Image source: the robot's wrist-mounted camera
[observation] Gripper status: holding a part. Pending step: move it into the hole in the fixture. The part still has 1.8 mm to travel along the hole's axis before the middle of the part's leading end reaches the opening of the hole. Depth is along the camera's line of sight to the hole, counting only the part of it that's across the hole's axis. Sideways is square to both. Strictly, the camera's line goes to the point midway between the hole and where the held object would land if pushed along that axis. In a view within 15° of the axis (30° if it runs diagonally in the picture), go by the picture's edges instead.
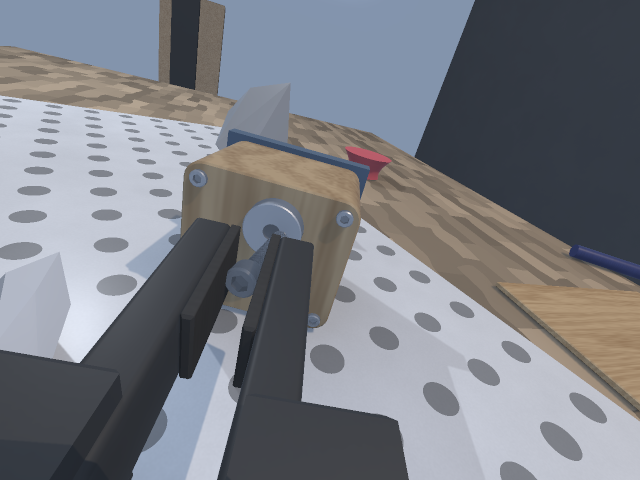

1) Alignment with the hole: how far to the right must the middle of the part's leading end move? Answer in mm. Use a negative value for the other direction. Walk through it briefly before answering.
Tip at (280, 237), hole at (271, 232)
Gap along the axis ≈ 1.8 mm
Pushed straight in, it lands at (281, 235)
Its miss has a component of 10.5 px to the right
Scale that way ≈ 3.14 px/mm
Offset = 10.5 / 3.14 = 3.3 mm
Answer: -3.3

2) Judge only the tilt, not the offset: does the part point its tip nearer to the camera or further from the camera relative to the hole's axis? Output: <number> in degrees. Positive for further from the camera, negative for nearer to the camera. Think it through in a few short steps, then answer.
Tip at (280, 237)
30 mm back along its center line: (241, 282)
If it were straight, that would be at (252, 293)
The difference has a component of 4.4 px nearer to the camera
At about 3.49 px/mm, that's 4.4 / 3.49 = 1.3 mm
Its back end leans asin(1.3 / 30) = 2° that way, so its tip points further from the camera
Answer: 2

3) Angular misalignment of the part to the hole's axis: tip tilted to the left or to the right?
right
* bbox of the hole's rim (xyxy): [262, 224, 280, 240]
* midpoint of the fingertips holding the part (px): (252, 255)
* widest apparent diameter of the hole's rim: 18 px
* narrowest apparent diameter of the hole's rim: 16 px
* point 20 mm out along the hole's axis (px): (252, 263)
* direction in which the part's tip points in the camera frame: [0.18, -0.34, 0.92]
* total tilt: 7°
